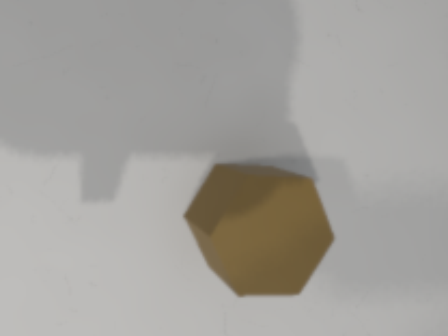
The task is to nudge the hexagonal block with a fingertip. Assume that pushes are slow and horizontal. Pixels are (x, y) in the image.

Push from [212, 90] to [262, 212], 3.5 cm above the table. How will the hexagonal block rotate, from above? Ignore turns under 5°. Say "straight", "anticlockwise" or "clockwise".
straight
